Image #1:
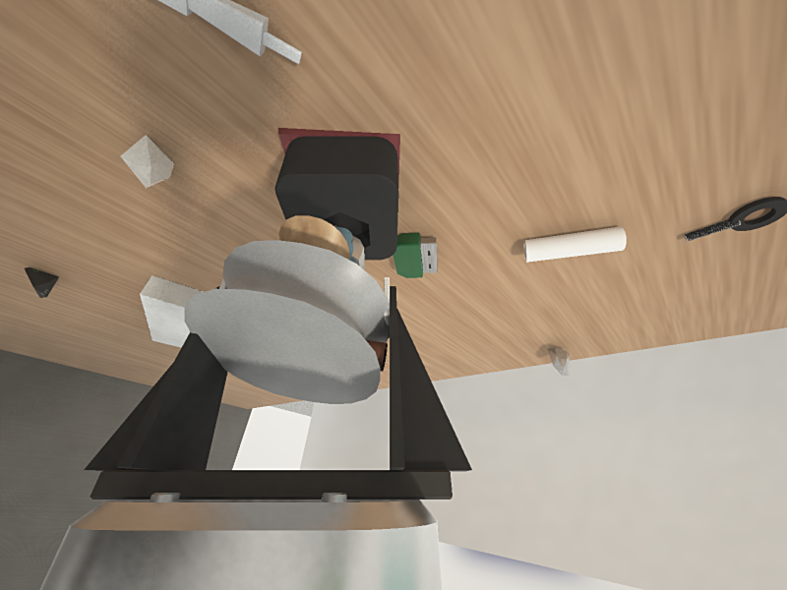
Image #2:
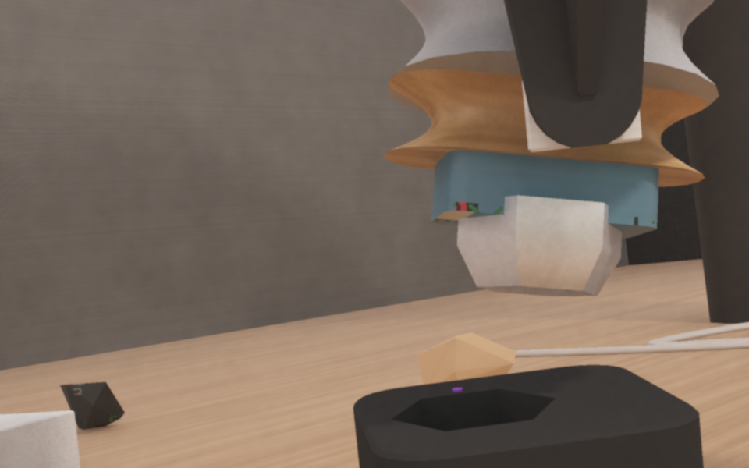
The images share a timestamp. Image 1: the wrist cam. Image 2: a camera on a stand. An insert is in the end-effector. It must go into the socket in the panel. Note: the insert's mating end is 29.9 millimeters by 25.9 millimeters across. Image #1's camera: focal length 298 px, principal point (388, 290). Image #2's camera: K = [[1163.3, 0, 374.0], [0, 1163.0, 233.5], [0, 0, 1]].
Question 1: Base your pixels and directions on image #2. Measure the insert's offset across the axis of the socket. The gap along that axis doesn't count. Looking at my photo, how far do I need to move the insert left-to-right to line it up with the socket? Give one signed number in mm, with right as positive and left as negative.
-13.2 mm
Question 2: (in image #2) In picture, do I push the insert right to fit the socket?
No
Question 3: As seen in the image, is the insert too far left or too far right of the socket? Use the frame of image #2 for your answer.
Too far right
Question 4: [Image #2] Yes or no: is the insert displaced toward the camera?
No
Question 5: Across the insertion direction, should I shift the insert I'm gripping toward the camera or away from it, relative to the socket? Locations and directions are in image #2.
I should shift it toward the camera.
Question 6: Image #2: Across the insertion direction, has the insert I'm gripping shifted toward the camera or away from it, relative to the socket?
It has shifted away from the camera.
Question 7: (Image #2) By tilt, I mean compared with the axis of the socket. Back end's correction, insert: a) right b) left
b
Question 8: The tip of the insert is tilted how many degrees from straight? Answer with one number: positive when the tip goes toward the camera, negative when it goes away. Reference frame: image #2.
+12°
